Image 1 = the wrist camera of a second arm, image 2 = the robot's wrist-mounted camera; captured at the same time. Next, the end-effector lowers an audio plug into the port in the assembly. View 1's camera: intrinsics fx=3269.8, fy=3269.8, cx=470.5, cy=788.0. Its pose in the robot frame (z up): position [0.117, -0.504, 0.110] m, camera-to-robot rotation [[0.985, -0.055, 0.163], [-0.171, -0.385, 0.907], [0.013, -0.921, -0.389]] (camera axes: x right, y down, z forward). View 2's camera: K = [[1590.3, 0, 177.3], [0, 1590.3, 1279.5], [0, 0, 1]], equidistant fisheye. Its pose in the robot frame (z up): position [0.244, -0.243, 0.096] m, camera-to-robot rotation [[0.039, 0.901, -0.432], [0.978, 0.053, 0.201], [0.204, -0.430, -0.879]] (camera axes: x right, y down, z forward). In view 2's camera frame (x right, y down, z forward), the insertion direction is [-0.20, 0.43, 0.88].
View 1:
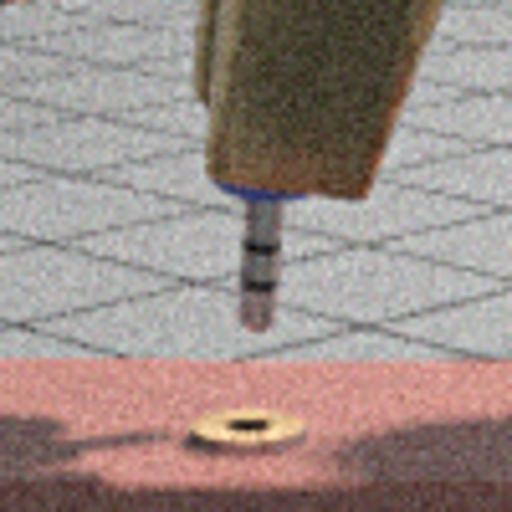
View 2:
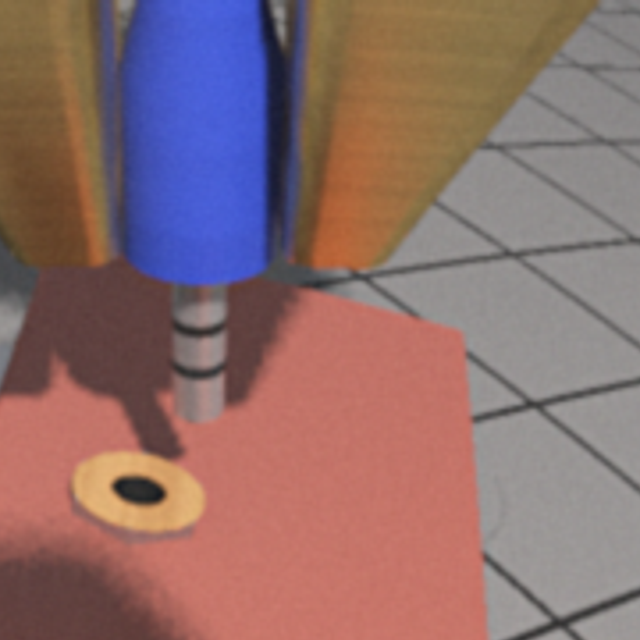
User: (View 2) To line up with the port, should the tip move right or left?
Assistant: left

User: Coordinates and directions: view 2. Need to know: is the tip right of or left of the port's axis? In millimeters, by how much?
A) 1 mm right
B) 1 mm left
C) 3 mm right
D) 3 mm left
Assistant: C

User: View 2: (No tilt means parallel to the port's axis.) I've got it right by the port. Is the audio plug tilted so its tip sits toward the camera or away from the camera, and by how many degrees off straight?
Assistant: Tip away from the camera, 5°

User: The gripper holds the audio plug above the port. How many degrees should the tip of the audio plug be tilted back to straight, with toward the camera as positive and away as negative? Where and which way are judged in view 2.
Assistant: +5°

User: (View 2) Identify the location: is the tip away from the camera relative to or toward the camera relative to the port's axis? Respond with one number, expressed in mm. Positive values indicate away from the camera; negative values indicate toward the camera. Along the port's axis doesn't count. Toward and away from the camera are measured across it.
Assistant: -1

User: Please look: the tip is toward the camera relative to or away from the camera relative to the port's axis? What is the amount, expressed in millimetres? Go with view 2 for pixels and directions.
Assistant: toward, 1 mm

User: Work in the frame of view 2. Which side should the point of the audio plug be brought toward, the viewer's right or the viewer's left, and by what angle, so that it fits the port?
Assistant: The viewer's left, 11°
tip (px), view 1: [256, 326]
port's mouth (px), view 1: [248, 426]
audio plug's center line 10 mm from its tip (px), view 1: [263, 221]
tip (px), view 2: [198, 414]
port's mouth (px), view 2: [138, 490]
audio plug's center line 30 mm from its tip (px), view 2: [202, 27]
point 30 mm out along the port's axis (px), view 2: [231, 130]
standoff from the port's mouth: 8 mm
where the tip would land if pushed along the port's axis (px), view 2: [173, 504]
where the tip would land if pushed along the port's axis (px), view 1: [257, 417]

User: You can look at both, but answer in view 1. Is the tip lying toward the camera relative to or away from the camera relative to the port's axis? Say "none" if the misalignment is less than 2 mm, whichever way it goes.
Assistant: away
